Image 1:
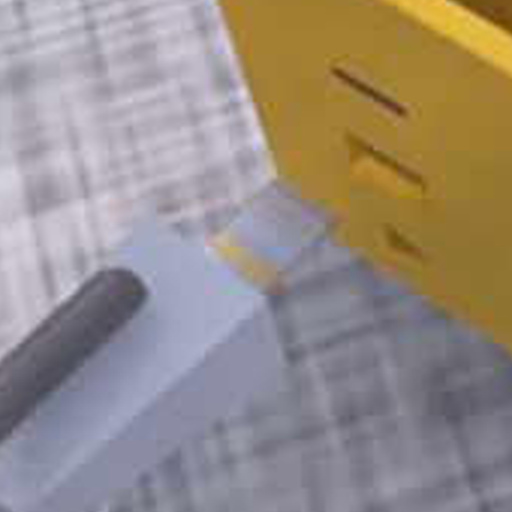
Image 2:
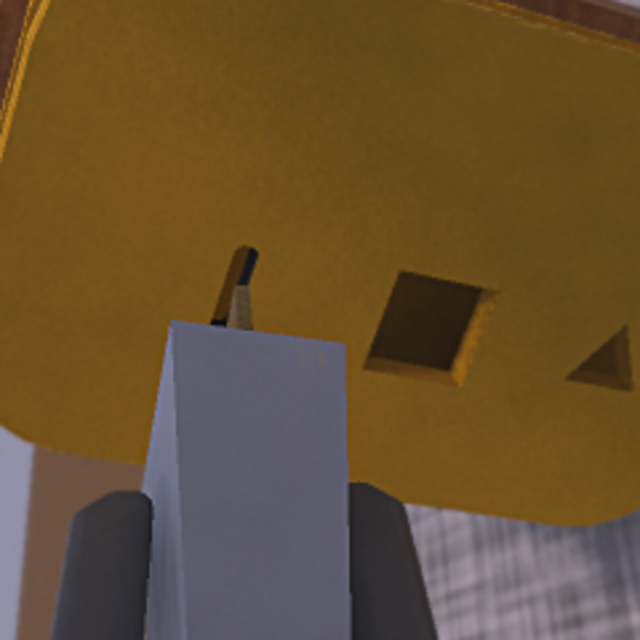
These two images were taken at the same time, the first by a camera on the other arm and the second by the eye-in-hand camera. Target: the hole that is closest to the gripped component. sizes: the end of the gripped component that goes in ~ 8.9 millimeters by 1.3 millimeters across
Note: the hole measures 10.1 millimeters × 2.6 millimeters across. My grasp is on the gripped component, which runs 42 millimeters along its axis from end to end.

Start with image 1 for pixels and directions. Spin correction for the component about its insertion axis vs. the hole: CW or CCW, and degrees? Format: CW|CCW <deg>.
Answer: CW 8

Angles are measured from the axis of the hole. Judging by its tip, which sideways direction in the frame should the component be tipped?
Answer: Left

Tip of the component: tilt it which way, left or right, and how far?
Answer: 8° to the left

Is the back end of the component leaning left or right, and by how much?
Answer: Left, 8°

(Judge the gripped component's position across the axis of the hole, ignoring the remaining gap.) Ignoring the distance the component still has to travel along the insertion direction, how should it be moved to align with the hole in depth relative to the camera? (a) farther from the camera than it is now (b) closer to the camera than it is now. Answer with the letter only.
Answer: a

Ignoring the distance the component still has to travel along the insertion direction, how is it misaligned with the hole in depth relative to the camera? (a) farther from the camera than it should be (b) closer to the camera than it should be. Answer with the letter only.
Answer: b

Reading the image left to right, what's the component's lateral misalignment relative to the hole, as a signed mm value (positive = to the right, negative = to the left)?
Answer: +1.9 mm

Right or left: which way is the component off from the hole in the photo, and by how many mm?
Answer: Right, 1.9 mm

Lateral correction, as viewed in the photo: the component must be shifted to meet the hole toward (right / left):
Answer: Left

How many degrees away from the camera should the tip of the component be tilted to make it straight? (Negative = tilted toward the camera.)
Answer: -6°

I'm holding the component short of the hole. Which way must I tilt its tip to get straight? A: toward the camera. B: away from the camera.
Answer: A

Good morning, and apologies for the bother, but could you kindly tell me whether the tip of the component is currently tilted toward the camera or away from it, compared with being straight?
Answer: Away

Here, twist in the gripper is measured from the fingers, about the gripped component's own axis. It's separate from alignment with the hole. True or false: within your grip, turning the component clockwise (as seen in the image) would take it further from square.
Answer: True
